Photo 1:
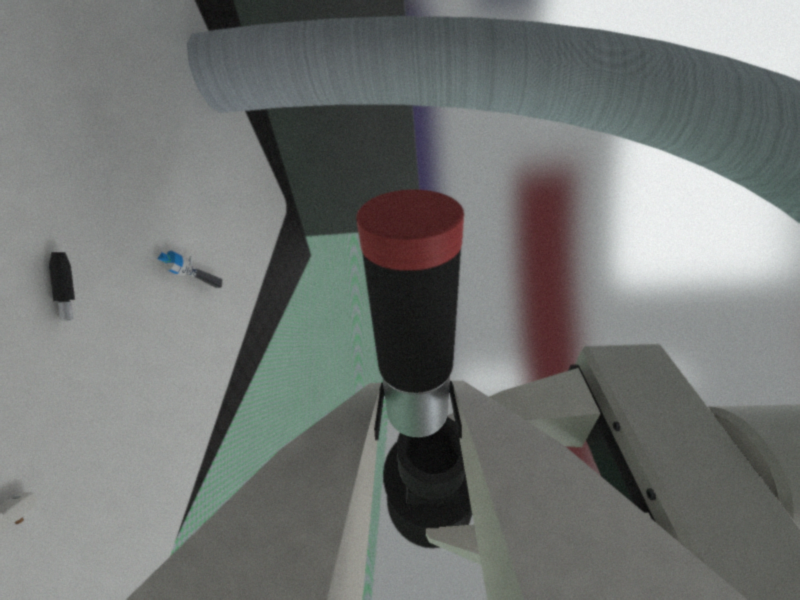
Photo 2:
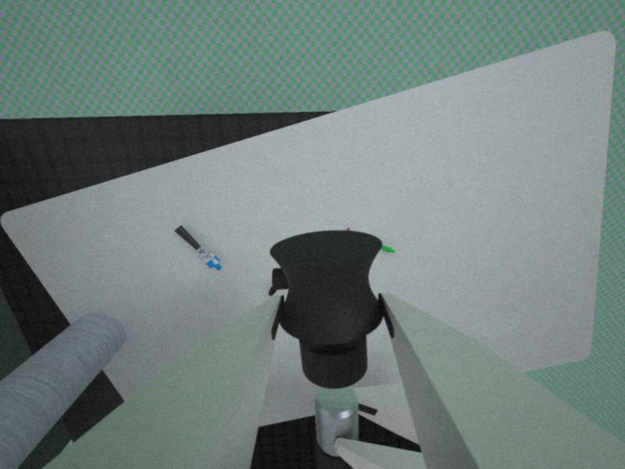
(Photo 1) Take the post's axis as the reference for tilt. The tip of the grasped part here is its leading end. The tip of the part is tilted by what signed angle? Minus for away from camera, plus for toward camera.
+2°
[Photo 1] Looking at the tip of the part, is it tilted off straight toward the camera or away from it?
Toward
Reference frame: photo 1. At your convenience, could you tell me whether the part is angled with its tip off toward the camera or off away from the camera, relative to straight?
Toward
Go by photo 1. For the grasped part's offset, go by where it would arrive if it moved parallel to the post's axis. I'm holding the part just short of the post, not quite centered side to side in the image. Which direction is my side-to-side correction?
Leftward.
